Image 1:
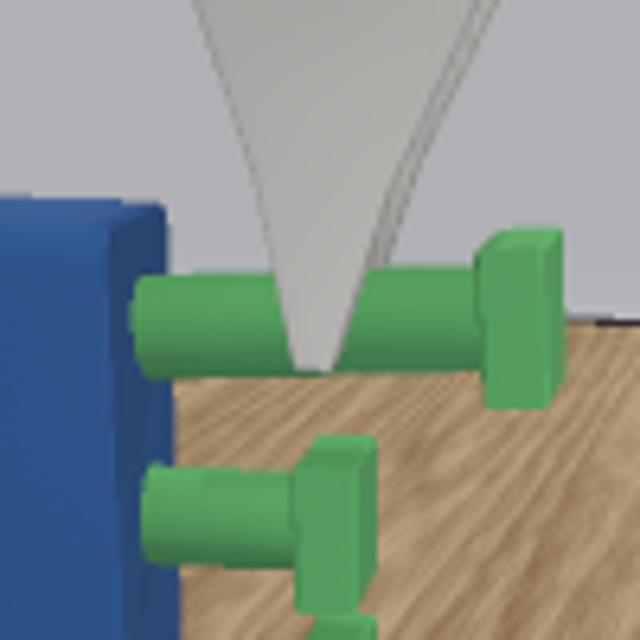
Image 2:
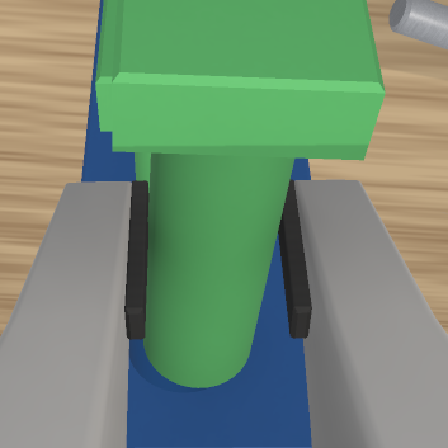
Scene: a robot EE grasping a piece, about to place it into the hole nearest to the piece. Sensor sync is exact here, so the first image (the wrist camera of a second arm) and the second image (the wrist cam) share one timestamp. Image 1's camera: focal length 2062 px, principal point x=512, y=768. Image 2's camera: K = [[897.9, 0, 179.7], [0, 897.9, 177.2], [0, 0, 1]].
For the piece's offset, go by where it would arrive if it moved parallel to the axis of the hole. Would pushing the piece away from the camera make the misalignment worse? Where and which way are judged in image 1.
No
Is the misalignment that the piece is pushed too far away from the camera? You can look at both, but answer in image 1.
No
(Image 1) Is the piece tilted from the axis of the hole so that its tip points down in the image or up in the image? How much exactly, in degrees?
Down, 4 deg
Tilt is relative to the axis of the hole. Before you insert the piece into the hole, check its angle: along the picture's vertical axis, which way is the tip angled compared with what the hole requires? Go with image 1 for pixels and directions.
Down
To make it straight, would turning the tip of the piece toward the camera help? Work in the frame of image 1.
Yes
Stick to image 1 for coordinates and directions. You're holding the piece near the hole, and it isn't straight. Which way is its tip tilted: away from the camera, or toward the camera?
away
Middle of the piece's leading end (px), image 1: x=149, y=328
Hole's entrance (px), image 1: x=145, y=325
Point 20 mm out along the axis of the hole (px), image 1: x=307, y=331
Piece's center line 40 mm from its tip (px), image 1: x=473, y=318
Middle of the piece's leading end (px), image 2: x=197, y=338
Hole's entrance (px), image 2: x=184, y=342
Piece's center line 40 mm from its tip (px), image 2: x=230, y=90
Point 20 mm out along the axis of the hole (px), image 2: x=182, y=229
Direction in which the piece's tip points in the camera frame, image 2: [-0.05, 0.64, 0.77]
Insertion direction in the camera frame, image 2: [0.01, 0.70, 0.72]
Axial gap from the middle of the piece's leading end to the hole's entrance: 0.8 mm
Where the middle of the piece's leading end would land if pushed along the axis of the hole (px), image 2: x=197, y=342
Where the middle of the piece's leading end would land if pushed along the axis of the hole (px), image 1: x=142, y=327
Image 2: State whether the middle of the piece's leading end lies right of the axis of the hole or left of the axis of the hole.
Right
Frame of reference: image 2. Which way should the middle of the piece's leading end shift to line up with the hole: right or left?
Left
